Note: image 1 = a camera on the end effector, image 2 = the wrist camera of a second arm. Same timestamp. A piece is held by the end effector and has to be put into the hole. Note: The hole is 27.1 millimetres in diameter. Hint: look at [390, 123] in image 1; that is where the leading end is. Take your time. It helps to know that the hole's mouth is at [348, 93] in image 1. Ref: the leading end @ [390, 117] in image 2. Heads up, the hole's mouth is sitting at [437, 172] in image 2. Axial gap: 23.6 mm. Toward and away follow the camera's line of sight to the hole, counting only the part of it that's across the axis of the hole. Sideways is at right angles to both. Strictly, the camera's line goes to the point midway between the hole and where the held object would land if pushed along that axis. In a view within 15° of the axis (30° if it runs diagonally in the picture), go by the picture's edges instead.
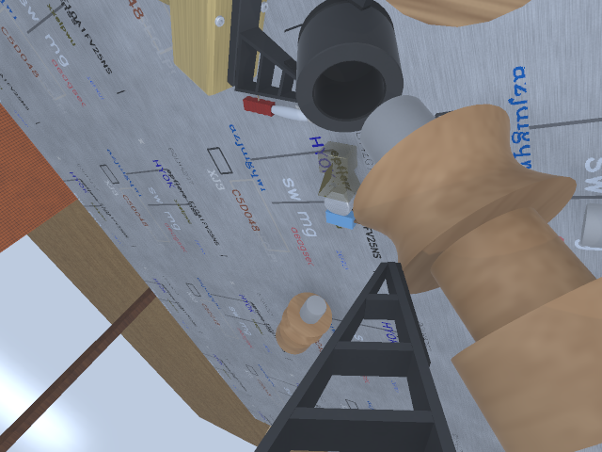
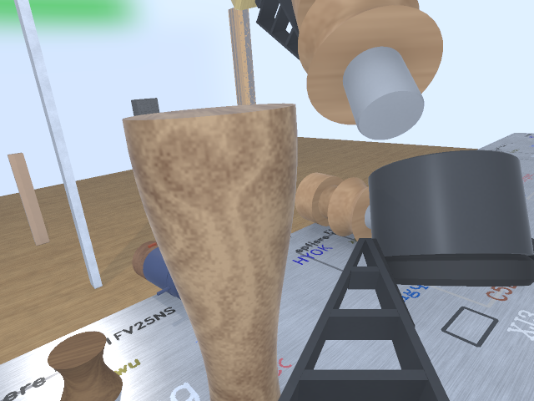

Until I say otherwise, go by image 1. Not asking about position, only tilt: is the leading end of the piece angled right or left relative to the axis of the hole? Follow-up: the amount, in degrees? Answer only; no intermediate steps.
left, 23°
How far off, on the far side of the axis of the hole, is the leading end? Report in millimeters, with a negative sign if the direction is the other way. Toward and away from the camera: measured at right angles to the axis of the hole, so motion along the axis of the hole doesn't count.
-4
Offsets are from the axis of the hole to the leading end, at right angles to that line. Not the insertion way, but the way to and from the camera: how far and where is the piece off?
4 mm too close to the camera
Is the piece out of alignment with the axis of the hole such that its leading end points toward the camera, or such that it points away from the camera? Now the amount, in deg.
toward, 6°
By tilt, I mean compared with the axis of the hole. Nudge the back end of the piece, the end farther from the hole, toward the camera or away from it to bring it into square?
Toward the camera
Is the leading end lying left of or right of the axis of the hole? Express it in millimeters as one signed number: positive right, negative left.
14
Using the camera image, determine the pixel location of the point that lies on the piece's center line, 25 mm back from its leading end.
[430, 176]
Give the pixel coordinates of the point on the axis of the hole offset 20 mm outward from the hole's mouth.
[351, 129]
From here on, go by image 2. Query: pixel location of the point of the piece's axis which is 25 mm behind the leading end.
[372, 74]
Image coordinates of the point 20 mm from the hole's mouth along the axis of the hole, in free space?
[431, 113]
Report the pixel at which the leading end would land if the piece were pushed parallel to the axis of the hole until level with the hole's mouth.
[395, 181]
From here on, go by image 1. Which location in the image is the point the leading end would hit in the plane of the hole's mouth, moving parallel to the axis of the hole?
[383, 79]
